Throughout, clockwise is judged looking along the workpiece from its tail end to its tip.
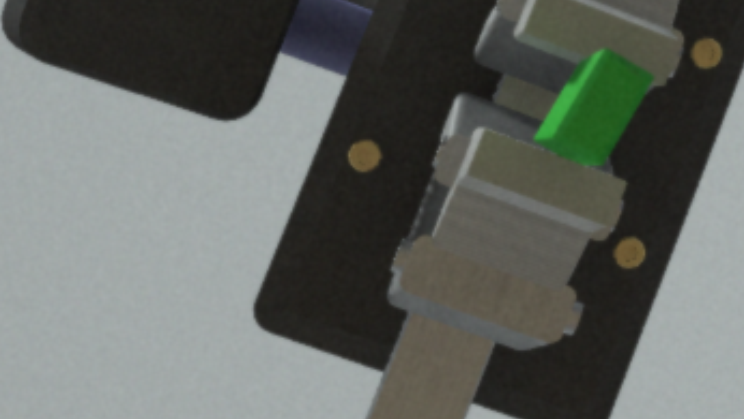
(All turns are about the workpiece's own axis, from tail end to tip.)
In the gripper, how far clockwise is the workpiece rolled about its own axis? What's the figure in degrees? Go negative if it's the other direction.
-9
